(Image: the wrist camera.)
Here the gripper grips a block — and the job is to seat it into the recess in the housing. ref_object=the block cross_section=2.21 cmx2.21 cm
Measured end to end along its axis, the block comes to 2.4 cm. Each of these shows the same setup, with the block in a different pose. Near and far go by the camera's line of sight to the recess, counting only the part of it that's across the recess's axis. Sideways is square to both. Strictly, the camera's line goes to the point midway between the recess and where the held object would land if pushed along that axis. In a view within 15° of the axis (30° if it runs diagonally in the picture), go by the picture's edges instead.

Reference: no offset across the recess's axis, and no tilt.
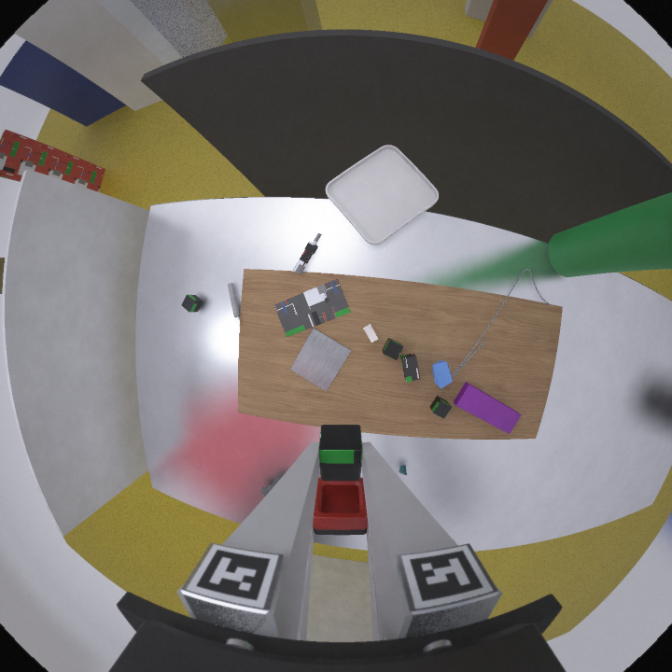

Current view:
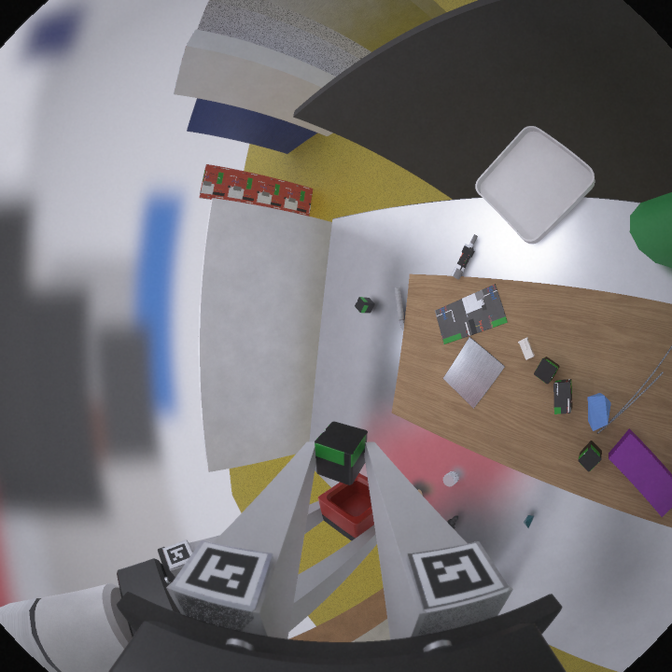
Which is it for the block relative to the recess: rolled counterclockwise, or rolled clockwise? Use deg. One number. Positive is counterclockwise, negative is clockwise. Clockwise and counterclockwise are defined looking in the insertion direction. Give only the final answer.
+21
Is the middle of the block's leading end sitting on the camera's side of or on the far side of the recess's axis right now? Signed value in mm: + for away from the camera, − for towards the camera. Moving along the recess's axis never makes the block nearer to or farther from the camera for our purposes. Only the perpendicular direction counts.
+4
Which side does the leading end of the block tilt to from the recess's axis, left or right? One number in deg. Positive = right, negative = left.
-6
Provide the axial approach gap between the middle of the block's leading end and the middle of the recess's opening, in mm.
22 mm

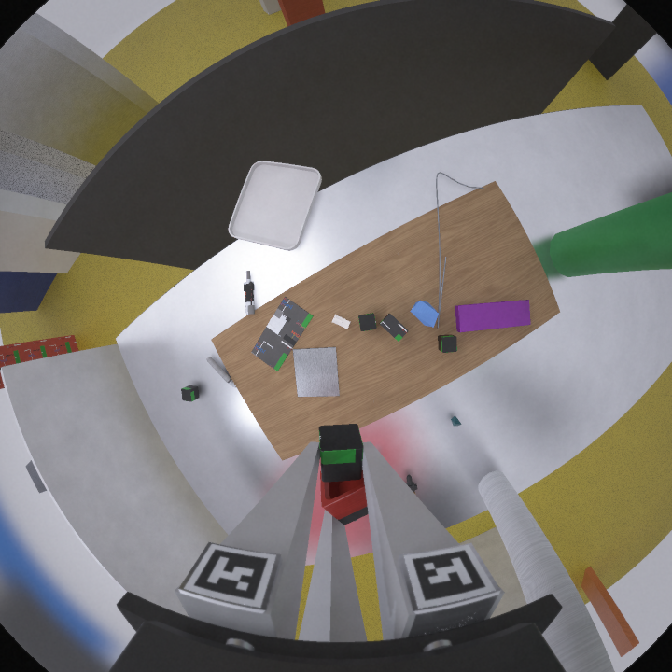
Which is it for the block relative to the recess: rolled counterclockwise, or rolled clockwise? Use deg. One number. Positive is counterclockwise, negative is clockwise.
-1
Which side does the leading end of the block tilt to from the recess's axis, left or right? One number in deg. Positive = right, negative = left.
-28
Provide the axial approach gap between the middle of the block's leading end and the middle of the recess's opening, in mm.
7 mm

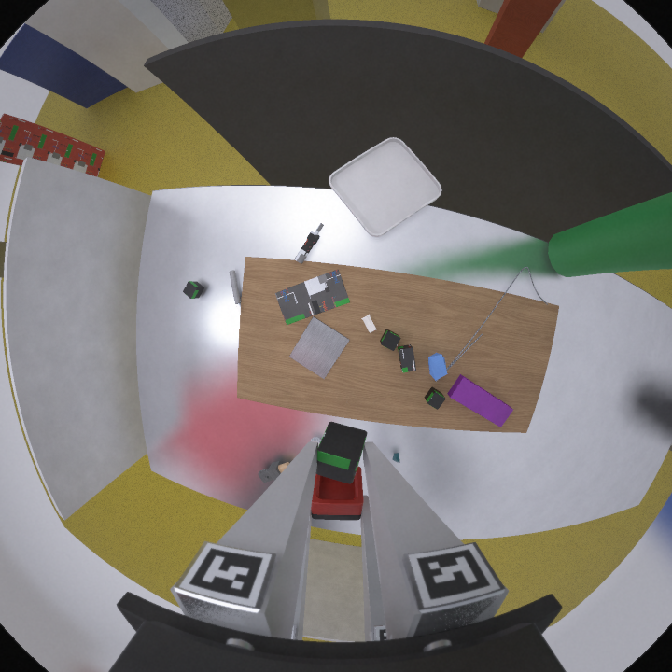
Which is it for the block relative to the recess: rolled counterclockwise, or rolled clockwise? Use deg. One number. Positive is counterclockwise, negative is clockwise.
-15
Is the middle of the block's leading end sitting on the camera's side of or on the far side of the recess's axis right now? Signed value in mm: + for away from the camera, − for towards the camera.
-10
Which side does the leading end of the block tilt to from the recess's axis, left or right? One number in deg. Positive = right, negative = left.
-5
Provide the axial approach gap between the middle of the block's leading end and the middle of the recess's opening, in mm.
32 mm

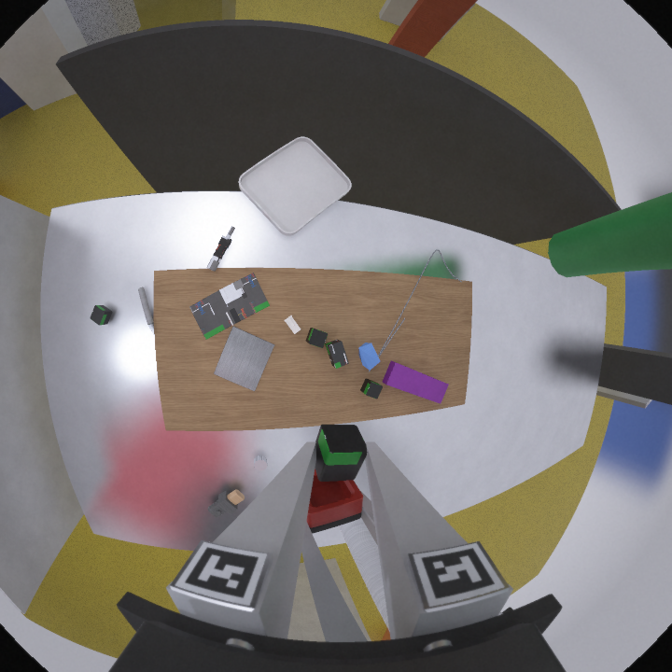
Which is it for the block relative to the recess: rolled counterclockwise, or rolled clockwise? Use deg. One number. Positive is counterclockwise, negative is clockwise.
-6
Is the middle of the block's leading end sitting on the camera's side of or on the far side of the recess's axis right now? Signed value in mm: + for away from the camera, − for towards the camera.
+4
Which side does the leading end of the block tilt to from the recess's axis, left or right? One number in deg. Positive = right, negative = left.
-15
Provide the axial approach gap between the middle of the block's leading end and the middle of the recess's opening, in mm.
13 mm

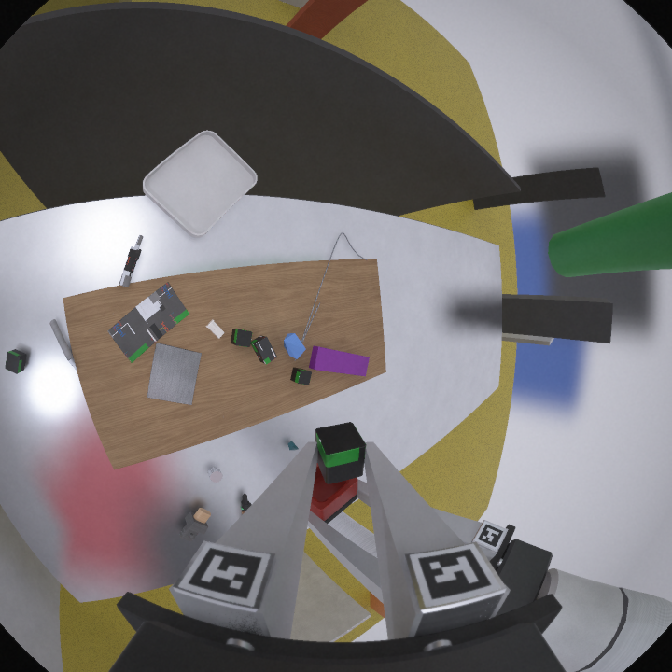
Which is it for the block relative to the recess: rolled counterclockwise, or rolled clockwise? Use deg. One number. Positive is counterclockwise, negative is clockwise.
-27
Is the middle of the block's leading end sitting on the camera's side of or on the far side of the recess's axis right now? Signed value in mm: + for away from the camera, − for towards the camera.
-8
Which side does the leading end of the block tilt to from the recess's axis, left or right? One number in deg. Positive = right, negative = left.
-3
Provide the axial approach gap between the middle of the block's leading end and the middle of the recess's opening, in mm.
22 mm
